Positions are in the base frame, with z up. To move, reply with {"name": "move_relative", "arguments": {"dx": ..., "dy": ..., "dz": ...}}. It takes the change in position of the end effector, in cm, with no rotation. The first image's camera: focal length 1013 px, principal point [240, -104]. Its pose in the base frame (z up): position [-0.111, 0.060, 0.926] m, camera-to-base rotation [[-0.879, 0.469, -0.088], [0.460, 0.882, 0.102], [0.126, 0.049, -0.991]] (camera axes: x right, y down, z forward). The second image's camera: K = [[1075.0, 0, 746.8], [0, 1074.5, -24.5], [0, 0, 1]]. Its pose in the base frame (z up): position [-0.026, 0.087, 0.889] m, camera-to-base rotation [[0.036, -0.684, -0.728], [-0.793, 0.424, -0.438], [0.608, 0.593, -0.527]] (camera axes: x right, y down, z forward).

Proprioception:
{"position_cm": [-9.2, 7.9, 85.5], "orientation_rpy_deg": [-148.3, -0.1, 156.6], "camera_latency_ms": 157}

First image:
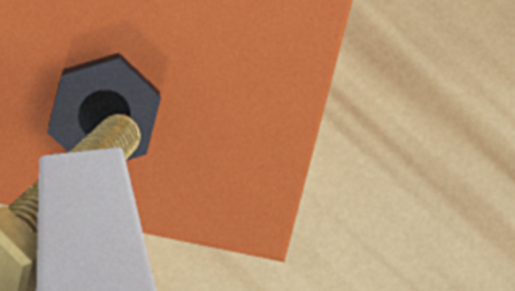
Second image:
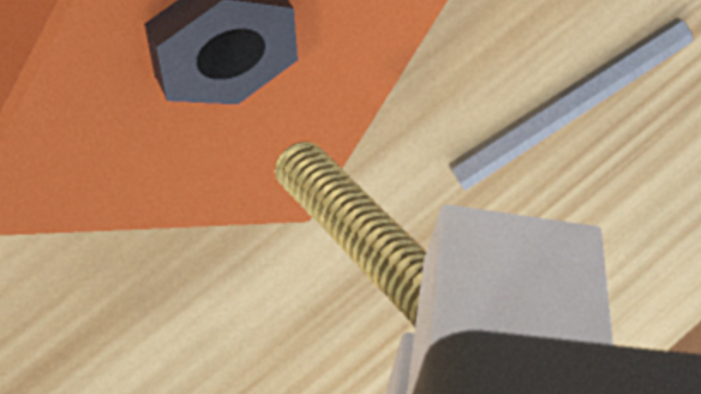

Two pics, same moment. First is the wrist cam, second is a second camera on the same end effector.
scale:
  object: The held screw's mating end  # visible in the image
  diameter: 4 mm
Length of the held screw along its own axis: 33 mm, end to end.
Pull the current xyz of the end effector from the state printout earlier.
[-9.2, 7.9, 85.5]

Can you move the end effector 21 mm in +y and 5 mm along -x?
{"name": "move_relative", "arguments": {"dx": -0.5, "dy": 2.1, "dz": 0.0}}

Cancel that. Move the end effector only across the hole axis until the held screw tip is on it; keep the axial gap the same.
{"name": "move_relative", "arguments": {"dx": 0.2, "dy": 0.0, "dz": 0.0}}
